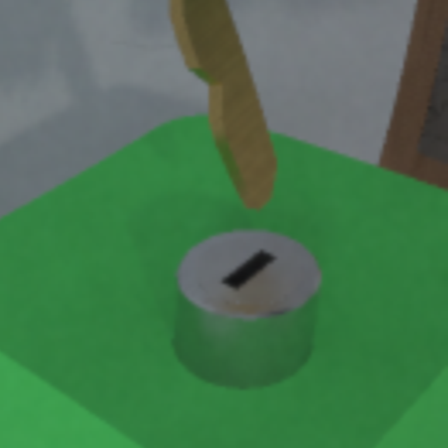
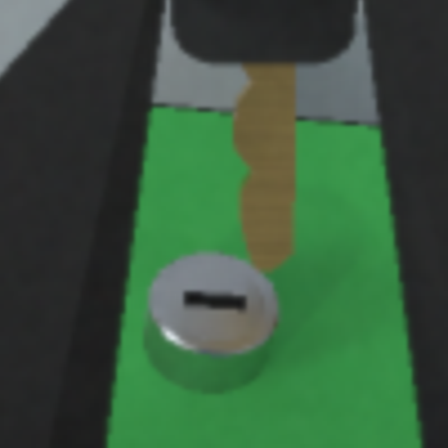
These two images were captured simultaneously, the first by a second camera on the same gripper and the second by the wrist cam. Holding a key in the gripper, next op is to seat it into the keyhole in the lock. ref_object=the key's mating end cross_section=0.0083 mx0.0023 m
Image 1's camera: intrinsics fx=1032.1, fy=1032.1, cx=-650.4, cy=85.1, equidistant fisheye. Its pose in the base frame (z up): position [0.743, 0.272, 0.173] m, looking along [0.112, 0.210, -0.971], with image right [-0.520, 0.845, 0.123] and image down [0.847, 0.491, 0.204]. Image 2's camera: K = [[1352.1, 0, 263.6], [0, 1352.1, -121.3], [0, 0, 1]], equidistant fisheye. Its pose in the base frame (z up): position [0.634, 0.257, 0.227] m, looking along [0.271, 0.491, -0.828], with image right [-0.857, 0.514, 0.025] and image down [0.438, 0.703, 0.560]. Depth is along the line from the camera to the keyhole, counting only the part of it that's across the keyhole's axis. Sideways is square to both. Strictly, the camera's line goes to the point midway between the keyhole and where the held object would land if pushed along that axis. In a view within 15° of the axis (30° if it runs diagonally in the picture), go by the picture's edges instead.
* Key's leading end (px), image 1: (258, 203)
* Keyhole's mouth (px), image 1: (249, 269)
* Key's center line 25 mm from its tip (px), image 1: (198, 11)
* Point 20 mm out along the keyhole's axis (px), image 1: (253, 110)
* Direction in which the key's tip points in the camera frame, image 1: [0.47, 0.88, -0.02]
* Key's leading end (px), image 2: (264, 265)
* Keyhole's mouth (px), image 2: (215, 301)
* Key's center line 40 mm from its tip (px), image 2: (264, 11)
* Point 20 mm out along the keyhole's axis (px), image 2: (234, 209)
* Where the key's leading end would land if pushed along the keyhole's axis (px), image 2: (259, 285)
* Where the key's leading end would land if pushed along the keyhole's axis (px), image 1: (257, 237)
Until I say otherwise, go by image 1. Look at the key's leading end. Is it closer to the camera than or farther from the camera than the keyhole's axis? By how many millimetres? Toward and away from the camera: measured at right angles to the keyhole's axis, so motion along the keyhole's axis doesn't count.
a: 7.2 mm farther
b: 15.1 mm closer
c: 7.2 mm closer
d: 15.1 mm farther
a
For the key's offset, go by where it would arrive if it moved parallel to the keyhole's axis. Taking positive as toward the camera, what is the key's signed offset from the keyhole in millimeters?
-7.2 mm
